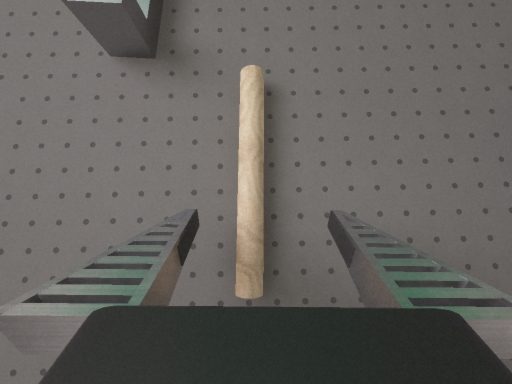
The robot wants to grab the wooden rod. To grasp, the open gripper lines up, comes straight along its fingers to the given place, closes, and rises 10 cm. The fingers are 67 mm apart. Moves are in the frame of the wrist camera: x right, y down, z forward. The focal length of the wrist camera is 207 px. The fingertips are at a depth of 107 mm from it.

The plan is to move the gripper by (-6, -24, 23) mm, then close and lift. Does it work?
Yes
